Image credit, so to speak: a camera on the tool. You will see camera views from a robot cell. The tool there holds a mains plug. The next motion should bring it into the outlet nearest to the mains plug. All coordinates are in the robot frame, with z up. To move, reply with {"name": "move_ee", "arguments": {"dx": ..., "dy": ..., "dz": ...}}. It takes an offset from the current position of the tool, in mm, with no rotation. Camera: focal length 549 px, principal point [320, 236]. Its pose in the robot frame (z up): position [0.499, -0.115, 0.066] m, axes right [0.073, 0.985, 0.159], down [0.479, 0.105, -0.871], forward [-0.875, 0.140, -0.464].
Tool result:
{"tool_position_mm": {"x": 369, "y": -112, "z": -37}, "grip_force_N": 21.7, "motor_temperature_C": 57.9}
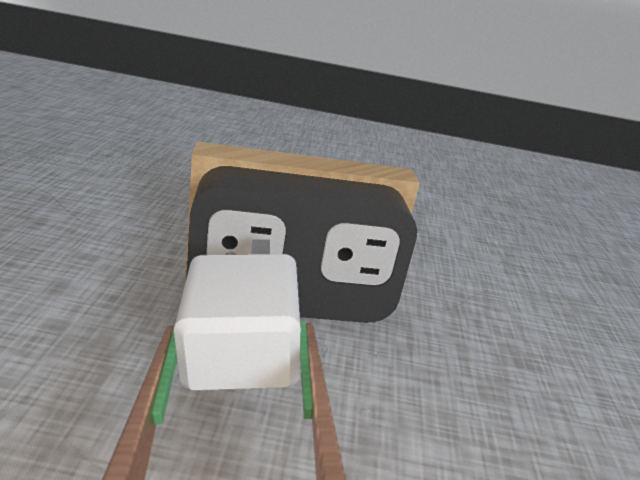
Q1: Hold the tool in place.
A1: {"name": "move_ee", "arguments": {"dx": 0, "dy": 0, "dz": 0}}

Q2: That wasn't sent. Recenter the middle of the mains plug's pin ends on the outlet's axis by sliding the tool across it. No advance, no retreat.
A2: {"name": "move_ee", "arguments": {"dx": 0, "dy": -1, "dz": 1}}

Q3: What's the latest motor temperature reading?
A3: 57.9 C
